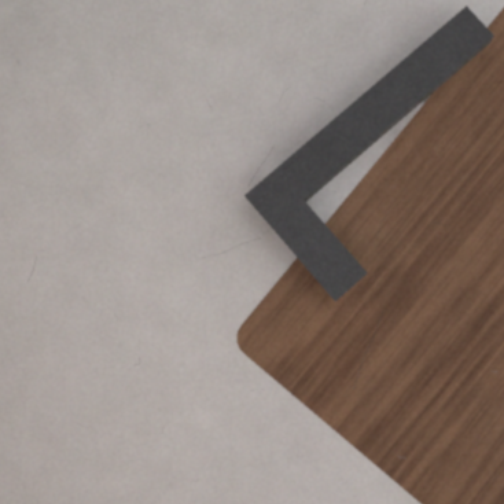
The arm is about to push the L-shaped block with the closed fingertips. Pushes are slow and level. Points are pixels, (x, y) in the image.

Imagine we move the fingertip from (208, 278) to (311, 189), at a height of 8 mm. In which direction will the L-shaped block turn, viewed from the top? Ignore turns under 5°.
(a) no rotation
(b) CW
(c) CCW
a
